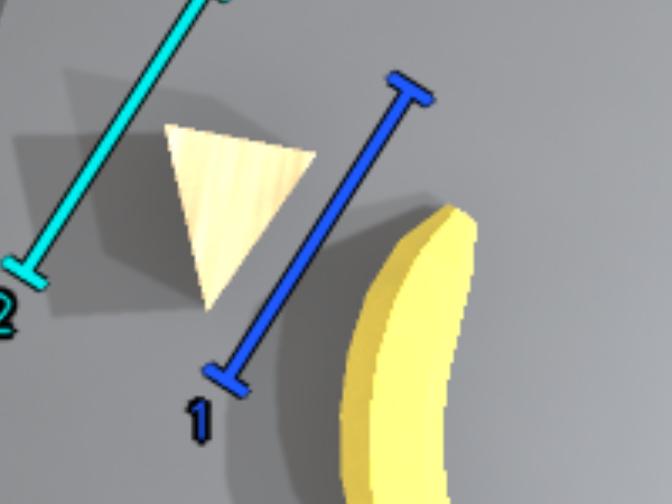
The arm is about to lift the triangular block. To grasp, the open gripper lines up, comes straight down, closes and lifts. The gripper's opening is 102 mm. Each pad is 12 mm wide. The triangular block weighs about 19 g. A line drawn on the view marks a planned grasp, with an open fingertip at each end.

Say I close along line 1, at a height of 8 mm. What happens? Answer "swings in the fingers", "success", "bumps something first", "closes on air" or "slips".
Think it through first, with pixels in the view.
Open fingertips: (226, 380) and (410, 89)
Way in: clear.
Between the pads: nothing. They close 8 mm to the side of it.
Answer: closes on air
